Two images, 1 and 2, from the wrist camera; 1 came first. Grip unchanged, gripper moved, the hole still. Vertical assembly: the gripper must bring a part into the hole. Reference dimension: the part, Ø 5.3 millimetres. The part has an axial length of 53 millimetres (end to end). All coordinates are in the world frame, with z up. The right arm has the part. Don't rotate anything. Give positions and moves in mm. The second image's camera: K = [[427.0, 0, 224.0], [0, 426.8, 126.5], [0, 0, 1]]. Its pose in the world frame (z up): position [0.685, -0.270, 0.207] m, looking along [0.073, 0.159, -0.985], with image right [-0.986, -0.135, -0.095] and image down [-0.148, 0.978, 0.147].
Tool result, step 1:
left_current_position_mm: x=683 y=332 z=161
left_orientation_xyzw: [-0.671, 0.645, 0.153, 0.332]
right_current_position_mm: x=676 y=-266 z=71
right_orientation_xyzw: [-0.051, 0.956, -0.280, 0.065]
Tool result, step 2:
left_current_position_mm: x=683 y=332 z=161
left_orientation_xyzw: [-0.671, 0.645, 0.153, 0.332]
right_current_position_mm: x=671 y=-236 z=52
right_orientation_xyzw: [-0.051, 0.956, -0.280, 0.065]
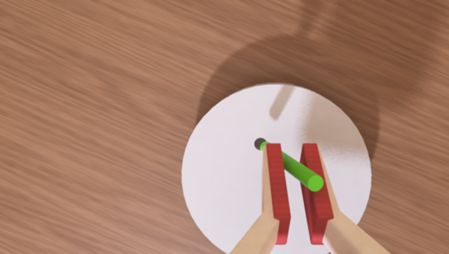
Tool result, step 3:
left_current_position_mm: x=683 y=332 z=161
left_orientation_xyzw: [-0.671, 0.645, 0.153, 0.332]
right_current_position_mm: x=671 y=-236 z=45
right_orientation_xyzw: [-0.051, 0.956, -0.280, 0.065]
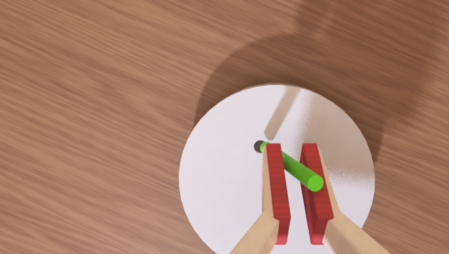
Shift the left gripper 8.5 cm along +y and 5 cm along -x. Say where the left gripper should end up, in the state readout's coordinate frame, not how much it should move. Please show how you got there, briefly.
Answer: Now at x=683 y=332 z=161
Move by x=-50 y=85 z=0
x: 683 - 50 = 633
y: 332 + 85 = 417
z: 161 + 0 = 161
Answer: x=633 y=417 z=161
